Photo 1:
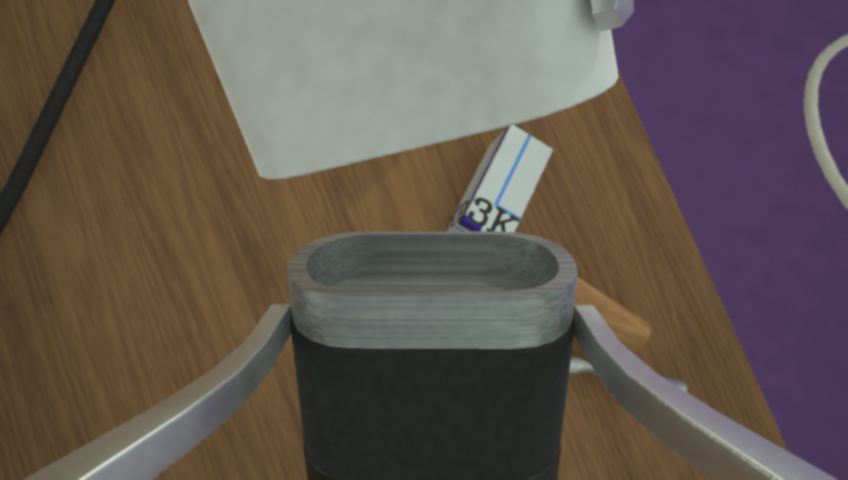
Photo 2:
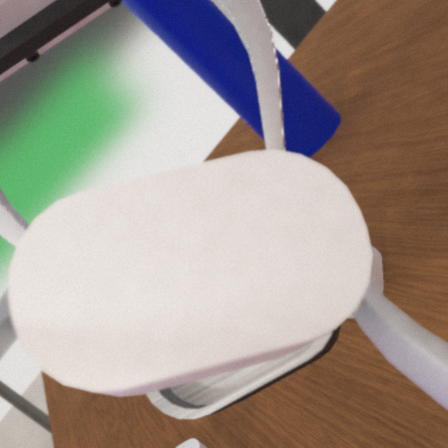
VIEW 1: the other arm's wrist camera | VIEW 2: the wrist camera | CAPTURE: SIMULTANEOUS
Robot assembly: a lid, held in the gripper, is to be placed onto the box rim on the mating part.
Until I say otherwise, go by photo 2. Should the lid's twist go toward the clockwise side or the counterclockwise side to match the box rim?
counterclockwise
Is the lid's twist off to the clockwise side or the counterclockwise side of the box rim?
clockwise
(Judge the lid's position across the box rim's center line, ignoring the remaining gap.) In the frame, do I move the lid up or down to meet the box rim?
down
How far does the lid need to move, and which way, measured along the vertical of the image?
6.7 mm toward the bottom
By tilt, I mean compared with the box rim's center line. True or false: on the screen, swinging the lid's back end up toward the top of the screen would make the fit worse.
True
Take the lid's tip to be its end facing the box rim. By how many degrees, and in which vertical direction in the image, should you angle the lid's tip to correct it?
6° up
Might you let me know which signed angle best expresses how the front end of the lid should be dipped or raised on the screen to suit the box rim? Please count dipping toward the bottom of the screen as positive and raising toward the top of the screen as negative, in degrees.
-6°
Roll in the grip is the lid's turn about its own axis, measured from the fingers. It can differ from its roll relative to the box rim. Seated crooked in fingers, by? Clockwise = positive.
-14°
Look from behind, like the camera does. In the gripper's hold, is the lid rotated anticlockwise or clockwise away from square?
It's rotated anticlockwise by 14 degrees.
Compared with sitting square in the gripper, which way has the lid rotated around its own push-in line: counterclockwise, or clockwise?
It has rotated counterclockwise, by 14 degrees.
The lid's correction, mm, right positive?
2.9 mm
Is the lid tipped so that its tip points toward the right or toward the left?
Its tip points toward the left.
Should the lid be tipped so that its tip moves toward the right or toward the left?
Its tip should move toward the right.
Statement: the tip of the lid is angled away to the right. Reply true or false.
false
